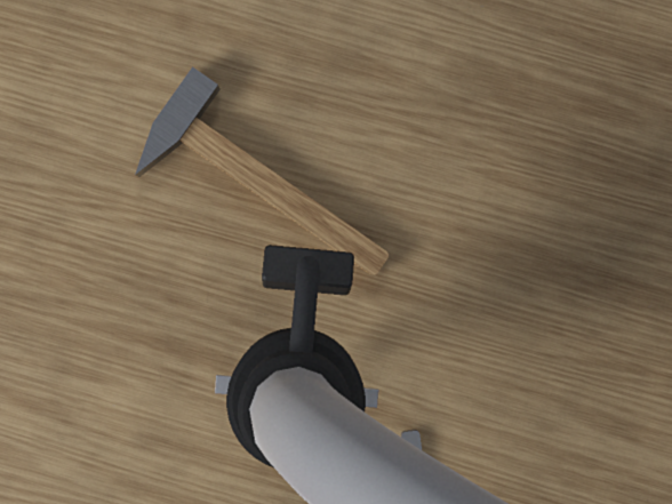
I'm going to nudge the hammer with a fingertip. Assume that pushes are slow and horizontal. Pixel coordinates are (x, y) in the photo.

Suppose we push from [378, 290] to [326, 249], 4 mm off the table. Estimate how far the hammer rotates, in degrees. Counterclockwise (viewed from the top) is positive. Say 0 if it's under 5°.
0
